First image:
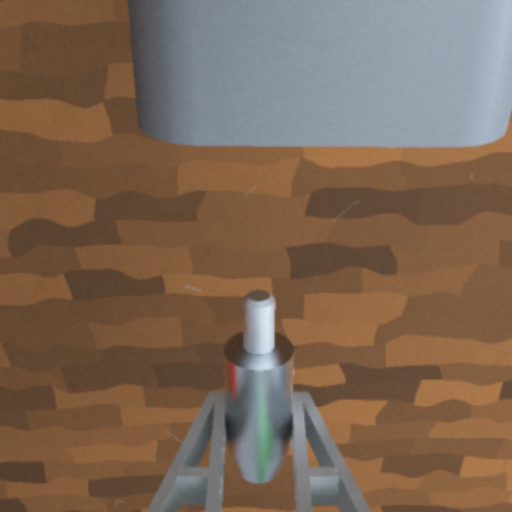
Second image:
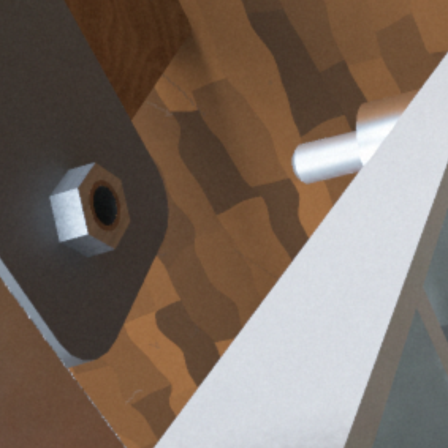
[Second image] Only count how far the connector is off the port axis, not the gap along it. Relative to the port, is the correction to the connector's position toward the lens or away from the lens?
Away from the lens

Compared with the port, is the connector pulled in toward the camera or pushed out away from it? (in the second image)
Pulled in

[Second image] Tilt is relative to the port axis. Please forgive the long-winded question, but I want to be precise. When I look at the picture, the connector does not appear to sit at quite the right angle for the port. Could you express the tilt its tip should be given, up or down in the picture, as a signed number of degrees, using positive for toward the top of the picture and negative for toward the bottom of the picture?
-3°

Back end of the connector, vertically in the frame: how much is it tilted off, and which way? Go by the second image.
3°, down

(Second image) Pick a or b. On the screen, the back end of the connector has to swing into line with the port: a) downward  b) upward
b

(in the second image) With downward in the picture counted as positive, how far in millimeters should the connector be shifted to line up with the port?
-2.2 mm

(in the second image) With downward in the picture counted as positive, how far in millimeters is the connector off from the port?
+2.2 mm

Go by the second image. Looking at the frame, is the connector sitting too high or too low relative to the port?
Too low

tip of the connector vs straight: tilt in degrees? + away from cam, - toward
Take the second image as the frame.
+6°

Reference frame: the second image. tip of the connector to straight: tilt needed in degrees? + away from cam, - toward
-6°
